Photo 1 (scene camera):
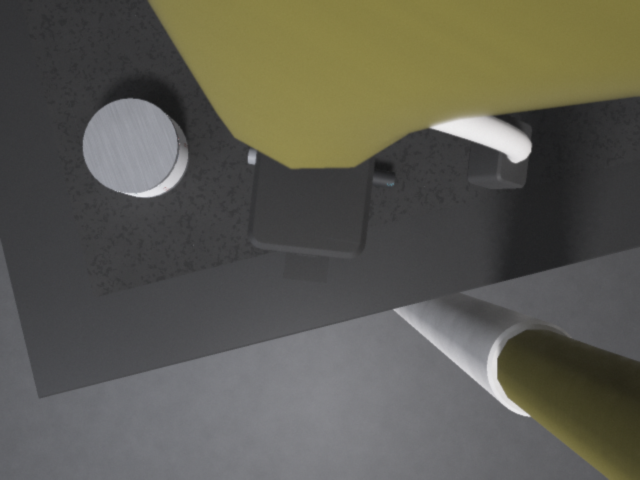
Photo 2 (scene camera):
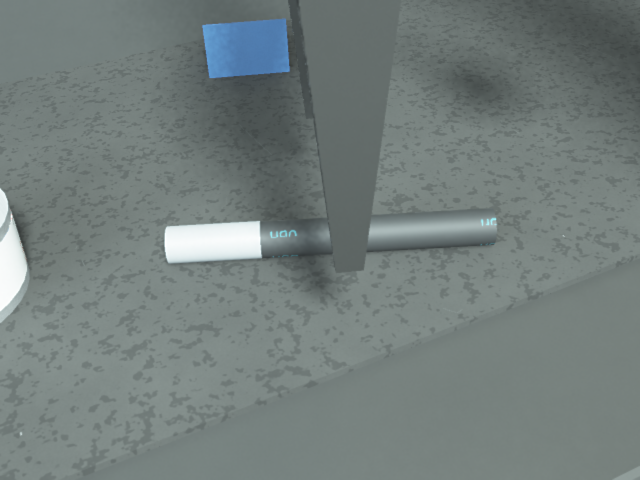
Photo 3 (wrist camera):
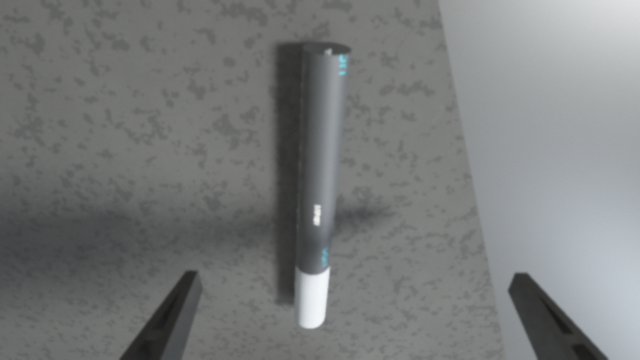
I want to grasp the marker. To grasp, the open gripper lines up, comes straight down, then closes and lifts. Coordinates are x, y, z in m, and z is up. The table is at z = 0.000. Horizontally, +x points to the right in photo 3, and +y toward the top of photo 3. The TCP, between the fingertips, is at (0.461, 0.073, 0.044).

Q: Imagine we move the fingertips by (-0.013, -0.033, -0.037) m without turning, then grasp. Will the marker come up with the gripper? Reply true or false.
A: true

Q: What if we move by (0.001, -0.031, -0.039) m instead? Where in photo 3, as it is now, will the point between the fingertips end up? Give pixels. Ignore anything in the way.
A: (348, 259)

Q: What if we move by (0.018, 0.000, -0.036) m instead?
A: (392, 216)
